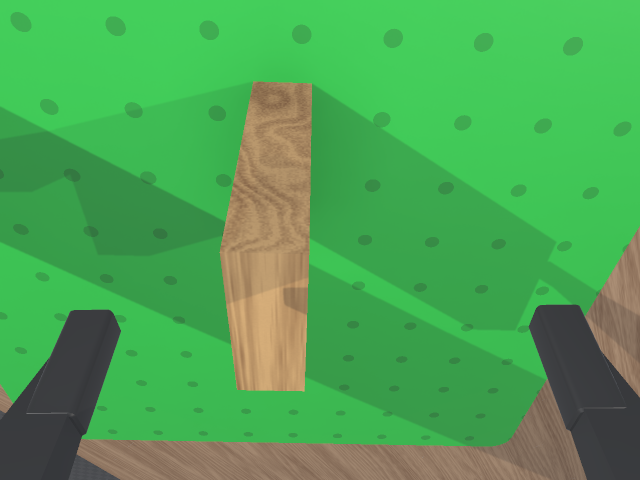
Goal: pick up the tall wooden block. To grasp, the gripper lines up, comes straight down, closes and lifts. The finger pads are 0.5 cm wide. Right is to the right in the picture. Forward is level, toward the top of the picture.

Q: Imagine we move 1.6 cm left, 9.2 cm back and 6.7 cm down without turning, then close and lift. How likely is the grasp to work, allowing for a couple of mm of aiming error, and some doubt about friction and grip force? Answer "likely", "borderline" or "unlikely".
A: unlikely

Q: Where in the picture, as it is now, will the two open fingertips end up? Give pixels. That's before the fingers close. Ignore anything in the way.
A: [180, 332] and [387, 330]
